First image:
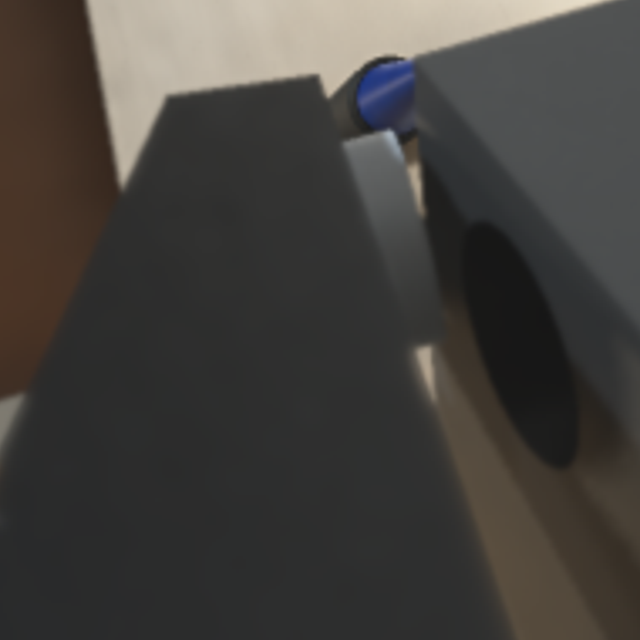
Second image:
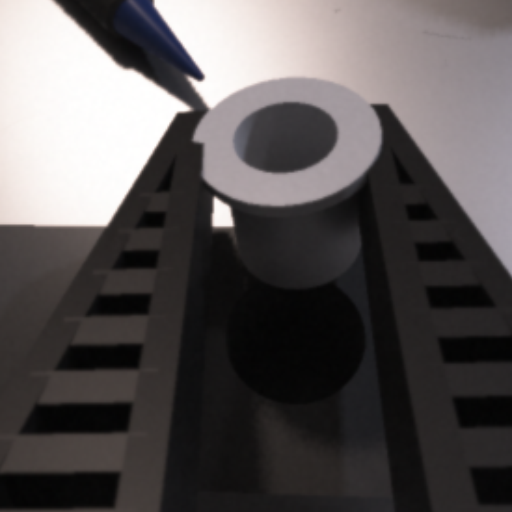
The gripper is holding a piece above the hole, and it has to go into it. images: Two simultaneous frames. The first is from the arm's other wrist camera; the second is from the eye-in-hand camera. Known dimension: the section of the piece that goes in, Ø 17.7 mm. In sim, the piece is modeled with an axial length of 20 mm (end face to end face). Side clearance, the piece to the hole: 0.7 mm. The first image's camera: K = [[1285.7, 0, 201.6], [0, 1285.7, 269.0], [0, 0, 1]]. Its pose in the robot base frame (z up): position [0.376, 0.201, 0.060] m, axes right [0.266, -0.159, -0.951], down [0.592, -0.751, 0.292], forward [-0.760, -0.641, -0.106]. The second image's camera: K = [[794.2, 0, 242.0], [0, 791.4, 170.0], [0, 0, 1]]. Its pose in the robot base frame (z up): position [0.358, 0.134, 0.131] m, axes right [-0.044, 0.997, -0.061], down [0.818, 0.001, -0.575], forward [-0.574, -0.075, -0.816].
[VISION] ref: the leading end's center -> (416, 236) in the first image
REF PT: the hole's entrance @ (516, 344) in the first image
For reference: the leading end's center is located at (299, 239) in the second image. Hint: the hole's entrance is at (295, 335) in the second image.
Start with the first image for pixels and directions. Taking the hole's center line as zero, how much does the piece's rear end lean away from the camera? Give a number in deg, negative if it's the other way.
11

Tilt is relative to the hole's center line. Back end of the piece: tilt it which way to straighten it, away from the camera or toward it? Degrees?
Toward the camera, 11°

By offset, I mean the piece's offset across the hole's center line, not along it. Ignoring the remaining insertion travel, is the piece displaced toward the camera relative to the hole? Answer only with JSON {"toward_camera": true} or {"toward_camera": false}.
{"toward_camera": false}

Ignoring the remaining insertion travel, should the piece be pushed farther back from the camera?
No.

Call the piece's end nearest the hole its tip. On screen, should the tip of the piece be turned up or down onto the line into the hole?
up

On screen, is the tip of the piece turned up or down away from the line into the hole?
down
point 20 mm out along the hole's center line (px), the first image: (257, 428)
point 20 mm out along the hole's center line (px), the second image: (293, 265)
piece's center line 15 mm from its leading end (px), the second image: (289, 165)
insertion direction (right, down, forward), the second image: [0.06, 0.58, 0.82]
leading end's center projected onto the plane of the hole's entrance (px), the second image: (299, 245)
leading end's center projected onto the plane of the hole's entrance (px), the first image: (437, 229)
